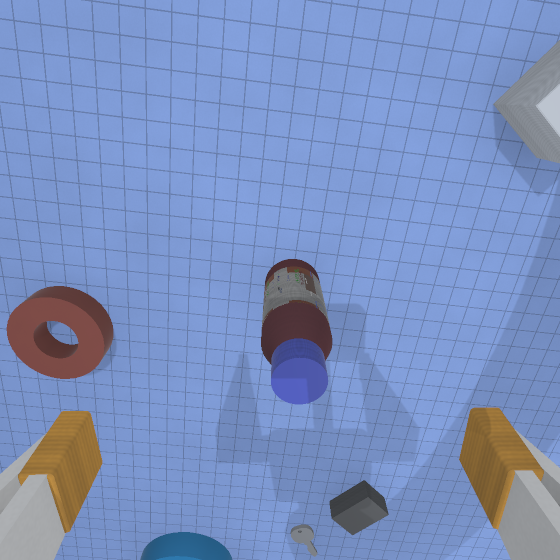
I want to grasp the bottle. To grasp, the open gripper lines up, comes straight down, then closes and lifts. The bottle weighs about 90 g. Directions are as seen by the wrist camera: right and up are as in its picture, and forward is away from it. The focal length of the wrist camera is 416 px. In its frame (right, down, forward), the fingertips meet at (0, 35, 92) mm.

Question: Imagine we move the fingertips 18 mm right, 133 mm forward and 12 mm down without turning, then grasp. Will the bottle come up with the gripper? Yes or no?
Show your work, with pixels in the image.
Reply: Open fingertips: (239, 366) and (389, 365)
Their height above the table: 93 mm
Way in: clear.
The fingers overlap it by 21 mm from their tips.
Width at the pads: 31 mm
Once gripped, the pads press on it about 15° from head-on.
Weight: about 90 g
Center of mass: (294, 318), 6 mm horizontally from the middle of where it's gripped
The pads can hold that.
Answer: Yes
